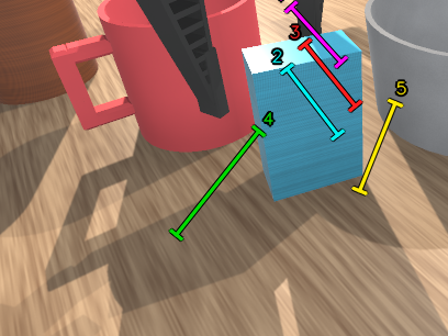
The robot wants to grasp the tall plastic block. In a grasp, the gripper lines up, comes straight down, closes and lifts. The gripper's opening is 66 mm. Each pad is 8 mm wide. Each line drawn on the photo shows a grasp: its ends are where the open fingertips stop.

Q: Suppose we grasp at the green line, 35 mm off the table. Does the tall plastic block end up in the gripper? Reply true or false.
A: false
